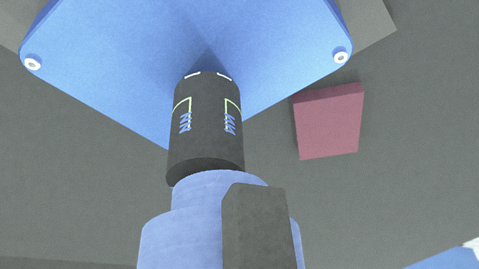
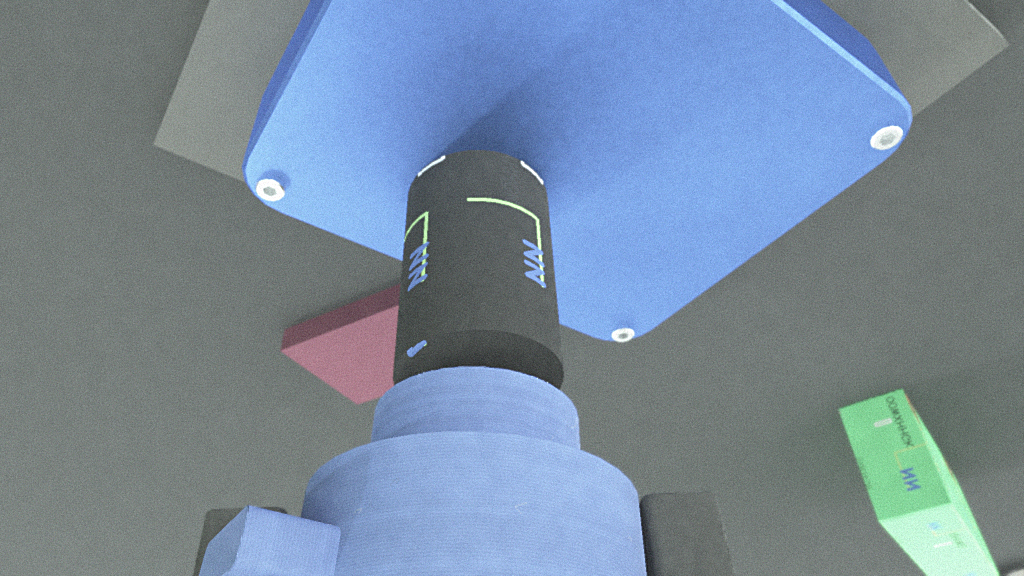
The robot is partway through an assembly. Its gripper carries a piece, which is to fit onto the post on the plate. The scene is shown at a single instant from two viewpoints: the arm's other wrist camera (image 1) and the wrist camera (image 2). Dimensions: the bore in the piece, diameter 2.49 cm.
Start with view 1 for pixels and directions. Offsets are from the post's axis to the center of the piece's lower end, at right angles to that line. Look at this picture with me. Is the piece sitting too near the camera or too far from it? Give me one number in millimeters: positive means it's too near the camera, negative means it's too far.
-1 mm
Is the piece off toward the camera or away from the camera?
away from the camera
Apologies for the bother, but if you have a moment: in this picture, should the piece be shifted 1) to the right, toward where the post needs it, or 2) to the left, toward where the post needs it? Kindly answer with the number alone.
2
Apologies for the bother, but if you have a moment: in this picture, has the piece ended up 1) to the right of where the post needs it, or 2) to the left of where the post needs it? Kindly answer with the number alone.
1
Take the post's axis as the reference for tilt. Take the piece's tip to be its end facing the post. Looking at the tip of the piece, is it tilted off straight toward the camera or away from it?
Toward
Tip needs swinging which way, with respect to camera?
Away from the camera.
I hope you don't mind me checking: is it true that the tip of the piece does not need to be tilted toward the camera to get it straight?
Yes
